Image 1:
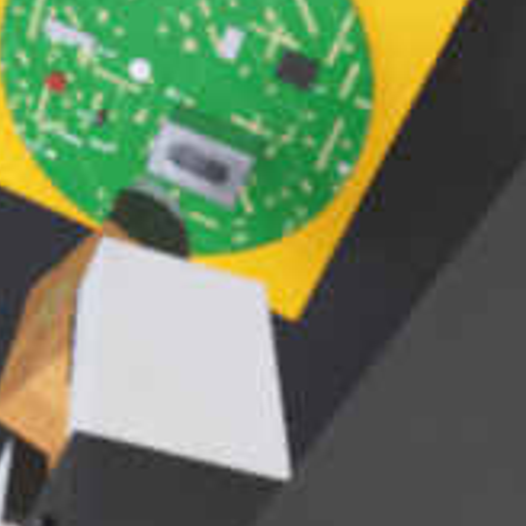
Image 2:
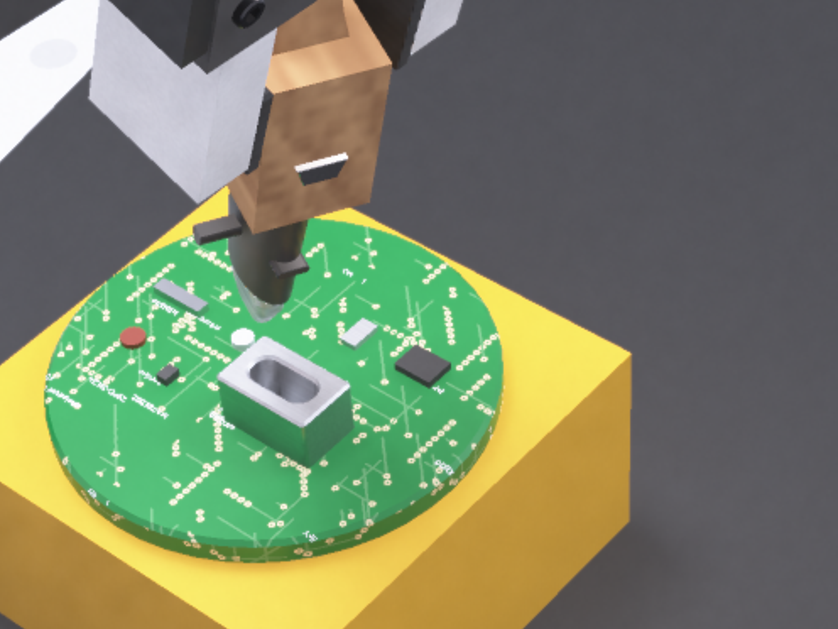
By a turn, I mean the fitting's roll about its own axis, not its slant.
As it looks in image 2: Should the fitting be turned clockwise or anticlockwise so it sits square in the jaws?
anticlockwise
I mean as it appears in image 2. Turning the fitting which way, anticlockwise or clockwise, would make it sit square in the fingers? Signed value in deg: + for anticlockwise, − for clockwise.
+21
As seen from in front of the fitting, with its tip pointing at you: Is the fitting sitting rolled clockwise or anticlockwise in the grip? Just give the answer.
anticlockwise
